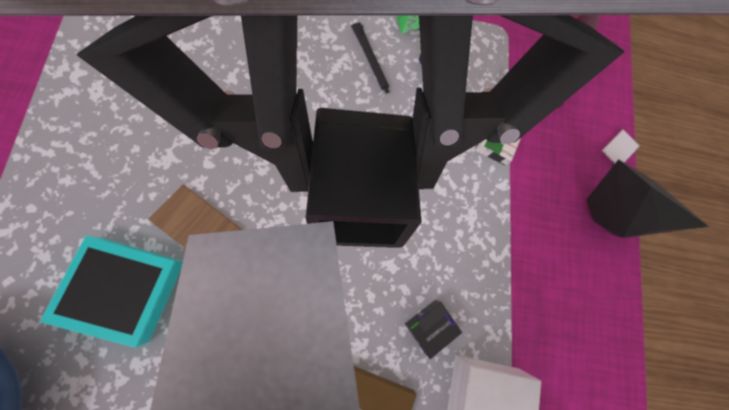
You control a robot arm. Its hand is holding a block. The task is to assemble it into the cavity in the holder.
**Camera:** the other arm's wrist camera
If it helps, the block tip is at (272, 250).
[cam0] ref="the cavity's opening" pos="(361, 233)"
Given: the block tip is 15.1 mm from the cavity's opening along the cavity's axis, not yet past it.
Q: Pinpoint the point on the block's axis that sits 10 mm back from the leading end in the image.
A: (270, 324)
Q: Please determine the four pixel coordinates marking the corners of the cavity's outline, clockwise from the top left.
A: (319, 220), (407, 224), (394, 244), (320, 241)
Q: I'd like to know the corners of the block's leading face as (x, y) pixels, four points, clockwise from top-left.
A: (188, 235), (333, 221), (332, 262), (218, 276)
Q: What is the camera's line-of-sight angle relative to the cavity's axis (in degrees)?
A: 70 deg
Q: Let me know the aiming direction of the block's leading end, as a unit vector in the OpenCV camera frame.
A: [-0.20, -0.78, 0.59]
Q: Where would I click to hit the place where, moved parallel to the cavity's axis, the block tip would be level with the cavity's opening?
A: (285, 159)
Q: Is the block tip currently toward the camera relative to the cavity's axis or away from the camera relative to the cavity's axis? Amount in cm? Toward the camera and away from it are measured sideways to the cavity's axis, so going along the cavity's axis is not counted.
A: toward, 3.24 cm
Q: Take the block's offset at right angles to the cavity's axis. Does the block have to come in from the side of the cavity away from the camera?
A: No
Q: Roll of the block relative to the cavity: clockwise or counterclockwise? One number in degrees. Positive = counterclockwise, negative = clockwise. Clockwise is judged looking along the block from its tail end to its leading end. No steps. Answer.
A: 0
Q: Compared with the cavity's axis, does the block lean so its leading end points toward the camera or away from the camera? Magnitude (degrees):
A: away, 14 deg
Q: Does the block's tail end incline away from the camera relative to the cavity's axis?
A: no
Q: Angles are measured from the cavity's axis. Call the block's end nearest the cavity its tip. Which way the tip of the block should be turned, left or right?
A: It should be turned to the right.
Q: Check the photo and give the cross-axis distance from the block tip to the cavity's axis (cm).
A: 3.61 cm
